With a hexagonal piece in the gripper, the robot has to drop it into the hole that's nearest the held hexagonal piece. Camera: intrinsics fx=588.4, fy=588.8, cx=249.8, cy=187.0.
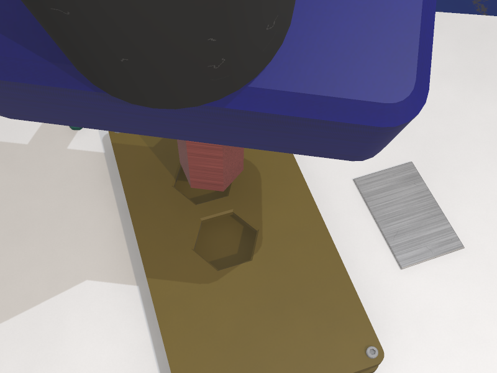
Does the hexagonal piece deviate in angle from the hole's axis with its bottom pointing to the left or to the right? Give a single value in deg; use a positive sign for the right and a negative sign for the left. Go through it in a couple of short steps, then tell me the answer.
Bottom at (211, 167)
10 mm back along its center line: (211, 156)
If it were straight, that would be at (210, 156)
The difference has a component of 0.3 px to the right
At about 1.97 px/mm, that's 0.3 / 1.97 = 0.2 mm
Its rear end leans asin(0.2 / 10) = 1° that way, so its bottom points to the left
Answer: -1
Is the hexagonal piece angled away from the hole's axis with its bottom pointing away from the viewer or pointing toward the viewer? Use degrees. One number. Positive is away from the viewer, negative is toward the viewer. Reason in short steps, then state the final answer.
Bottom at (211, 167)
10 mm back along its center line: (211, 156)
If it were straight, that would be at (210, 156)
The difference has a component of 0.2 px toward the viewer
At about 1.6 px/mm, that's 0.2 / 1.6 = 0.1 mm
Its rear end leans asin(0.1 / 10) = 1° that way, so its bottom points away from the viewer
Answer: +1
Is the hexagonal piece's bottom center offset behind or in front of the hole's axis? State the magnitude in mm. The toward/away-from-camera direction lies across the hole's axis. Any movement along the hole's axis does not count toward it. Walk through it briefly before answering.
Bottom at (211, 167), hole at (203, 177)
Gap along the axis ≈ 11.1 mm
Pushed straight in, it lands at (212, 179)
Its miss has a component of 3.0 px toward the viewer
Scale that way ≈ 1.54 px/mm
Offset = 3.0 / 1.54 = 1.9 mm
Answer: in front, 1.9 mm
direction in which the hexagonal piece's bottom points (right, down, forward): [-0.03, 0.53, 0.85]
